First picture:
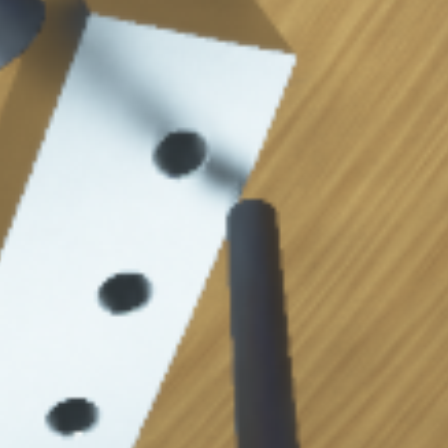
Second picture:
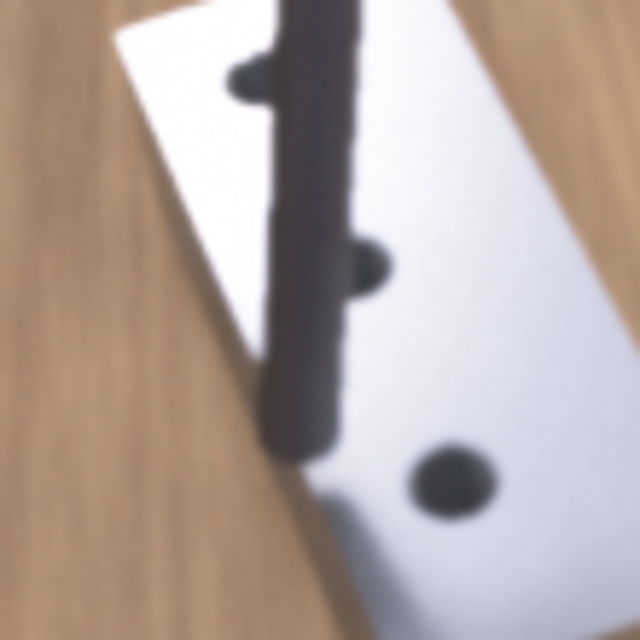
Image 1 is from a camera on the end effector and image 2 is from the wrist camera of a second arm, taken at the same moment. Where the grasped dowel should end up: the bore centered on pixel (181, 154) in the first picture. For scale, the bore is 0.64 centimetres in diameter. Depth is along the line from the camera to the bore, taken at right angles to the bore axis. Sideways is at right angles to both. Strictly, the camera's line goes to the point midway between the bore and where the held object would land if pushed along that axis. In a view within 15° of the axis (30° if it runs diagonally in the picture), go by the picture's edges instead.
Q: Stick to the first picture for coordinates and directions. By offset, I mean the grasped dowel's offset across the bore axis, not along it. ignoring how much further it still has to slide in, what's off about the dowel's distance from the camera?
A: it's too far
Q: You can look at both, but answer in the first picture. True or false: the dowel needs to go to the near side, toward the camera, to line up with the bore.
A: True
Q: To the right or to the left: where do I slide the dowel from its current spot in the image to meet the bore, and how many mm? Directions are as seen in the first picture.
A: To the left, 4 mm
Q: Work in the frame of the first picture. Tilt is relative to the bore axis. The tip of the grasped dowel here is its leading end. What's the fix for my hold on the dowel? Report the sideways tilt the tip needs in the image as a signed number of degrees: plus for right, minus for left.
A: -14.7°
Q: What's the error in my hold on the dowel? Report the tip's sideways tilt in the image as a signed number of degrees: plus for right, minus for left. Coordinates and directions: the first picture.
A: 14.7°
